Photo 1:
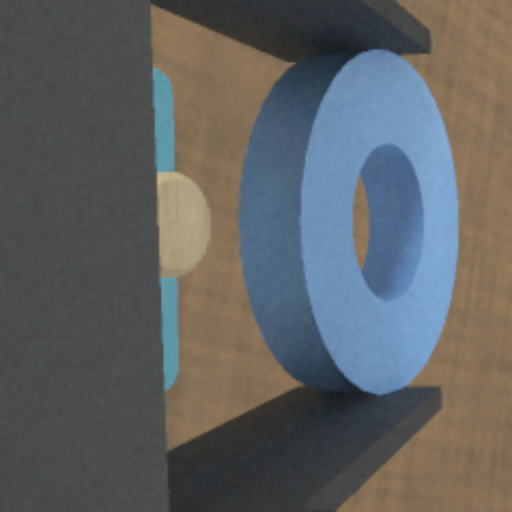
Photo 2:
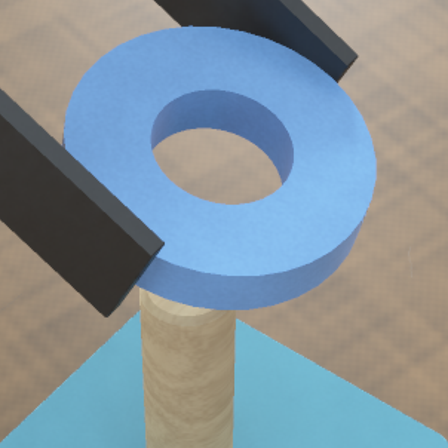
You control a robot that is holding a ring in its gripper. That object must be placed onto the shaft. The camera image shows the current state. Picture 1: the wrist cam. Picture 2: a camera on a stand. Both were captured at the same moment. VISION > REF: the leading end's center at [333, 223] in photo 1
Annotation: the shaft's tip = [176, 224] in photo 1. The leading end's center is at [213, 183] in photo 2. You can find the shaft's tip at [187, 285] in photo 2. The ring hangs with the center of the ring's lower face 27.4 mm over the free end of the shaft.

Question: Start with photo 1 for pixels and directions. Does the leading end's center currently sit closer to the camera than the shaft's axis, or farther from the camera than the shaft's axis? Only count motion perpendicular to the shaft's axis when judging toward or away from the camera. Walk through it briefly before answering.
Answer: Photo 1: leading end at [333, 223], shaft at [176, 224]
Photo 2: leading end at [213, 183], shaft at [187, 285]
Let g be the gap along the axis, d the offset away from photo 1's camera, and s the offset downward in photo 1
s ≈ 0.5 mm
In photo 1 it looks 22.0 mm out along the axis: 0.65 g + 0.76 d = 22.0
In photo 2 it looks 15.7 mm out along the axis: 0.68 g - 0.44 d - 0.59 s = 15.7
Solving: g = 27.2 mm, d = 5.7 mm
=> farther

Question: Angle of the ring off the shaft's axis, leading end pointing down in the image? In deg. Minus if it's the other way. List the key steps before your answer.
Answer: Leading end at [333, 223]
10 mm back along its center line: [395, 222]
If it were straight, that would be at [387, 221]
The difference has a component of 1.3 px down in the image
At about 7.21 px/mm, that's 1.3 / 7.21 = 0.2 mm
Its rear end leans asin(0.2 / 10) = 1° that way, so its leading end points up in the image
=> -1

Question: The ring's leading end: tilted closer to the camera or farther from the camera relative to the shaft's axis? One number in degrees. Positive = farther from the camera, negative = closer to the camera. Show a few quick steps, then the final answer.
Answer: If it were straight, the ring would be seen about 49° from end-on
It's seen about 60° from end-on
Its rear end leans 60 - 49 = 11° farther from the camera, so its leading end points closer to the camera
=> -11
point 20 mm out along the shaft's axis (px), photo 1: [269, 221]
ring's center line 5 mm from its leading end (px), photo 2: [218, 163]
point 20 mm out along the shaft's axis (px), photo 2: [186, 200]
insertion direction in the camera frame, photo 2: [-0.06, 0.60, 0.80]
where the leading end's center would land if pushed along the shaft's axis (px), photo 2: [212, 301]
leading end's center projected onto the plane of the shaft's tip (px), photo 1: [204, 227]

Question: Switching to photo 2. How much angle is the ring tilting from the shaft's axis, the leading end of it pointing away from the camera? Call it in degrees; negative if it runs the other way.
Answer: 8

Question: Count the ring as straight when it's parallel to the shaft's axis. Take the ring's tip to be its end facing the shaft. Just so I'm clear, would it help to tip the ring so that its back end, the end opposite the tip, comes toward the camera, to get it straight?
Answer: No
